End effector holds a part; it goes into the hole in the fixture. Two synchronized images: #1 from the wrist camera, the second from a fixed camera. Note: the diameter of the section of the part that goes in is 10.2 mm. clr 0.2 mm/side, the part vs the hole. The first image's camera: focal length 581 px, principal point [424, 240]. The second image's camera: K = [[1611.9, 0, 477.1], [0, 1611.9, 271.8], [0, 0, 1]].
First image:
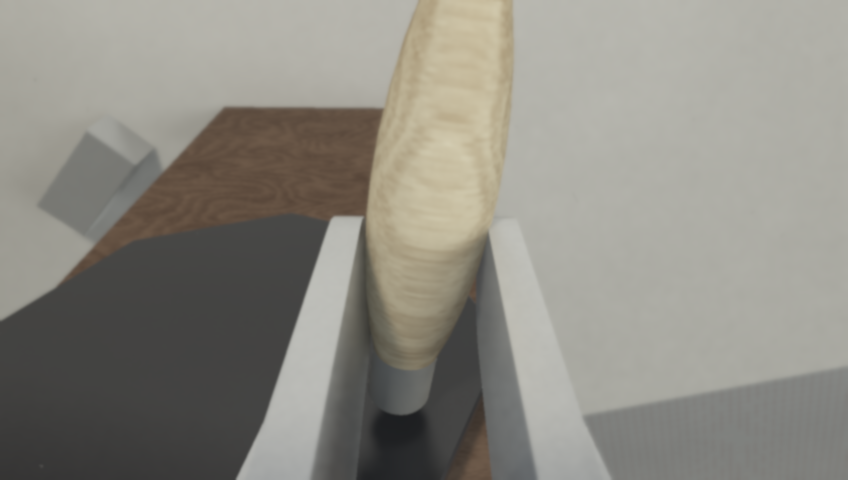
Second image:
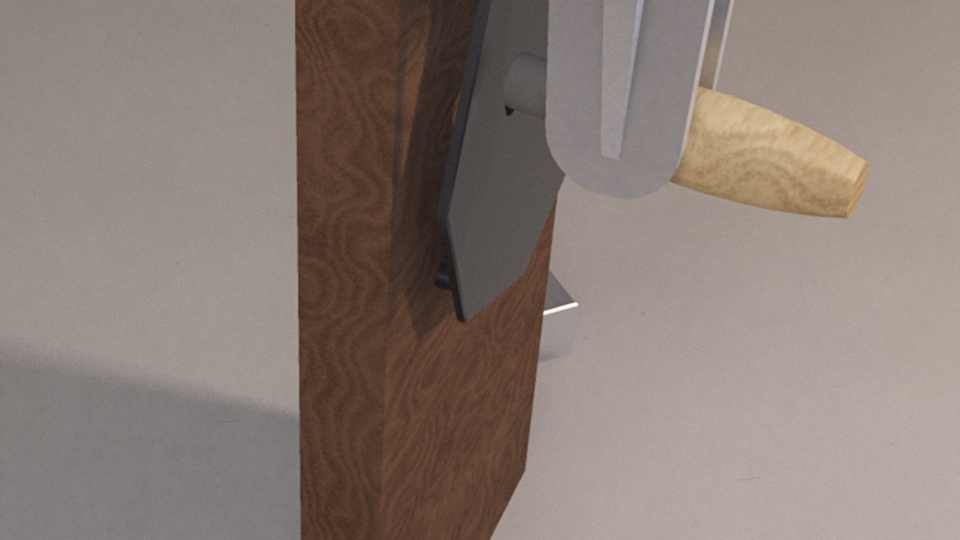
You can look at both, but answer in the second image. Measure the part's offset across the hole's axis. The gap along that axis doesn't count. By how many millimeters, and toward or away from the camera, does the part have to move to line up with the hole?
16 mm away from the camera.

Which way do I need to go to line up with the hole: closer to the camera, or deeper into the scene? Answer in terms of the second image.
Deeper into the scene.

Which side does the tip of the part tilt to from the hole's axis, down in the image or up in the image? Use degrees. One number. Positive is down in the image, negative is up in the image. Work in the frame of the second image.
-3

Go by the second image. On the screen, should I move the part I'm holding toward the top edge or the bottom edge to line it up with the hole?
bottom

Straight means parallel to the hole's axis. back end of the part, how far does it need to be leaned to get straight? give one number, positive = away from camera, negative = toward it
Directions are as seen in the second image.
+8°

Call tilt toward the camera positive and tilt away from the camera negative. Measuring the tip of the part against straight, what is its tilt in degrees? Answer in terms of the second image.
-8°

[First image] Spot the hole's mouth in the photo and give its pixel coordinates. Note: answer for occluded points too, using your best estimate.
[333, 365]

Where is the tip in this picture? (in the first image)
[397, 391]

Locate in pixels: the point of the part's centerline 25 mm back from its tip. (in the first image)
[419, 270]

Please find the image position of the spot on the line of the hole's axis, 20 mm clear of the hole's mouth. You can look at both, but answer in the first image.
[325, 275]

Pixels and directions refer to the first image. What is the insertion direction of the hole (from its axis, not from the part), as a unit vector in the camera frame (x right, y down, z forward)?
[-0.01, 0.86, 0.51]

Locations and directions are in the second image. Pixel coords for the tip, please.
[515, 79]

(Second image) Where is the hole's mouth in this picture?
[515, 88]

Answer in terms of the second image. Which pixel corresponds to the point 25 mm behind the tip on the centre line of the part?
[645, 121]

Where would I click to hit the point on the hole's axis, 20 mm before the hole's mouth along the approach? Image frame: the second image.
[617, 115]

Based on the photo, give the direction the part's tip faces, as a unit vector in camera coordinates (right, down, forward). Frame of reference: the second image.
[-0.87, -0.33, 0.36]

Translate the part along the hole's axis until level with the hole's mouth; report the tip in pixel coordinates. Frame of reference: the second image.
[495, 74]

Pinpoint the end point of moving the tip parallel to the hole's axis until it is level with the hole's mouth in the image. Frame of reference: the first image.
[398, 407]

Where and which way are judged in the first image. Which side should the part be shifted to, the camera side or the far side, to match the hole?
The far side, 12 mm.

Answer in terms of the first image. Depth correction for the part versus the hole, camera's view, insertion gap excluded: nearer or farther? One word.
farther

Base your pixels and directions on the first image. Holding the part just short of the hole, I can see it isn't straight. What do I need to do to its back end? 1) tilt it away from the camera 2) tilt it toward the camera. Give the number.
1
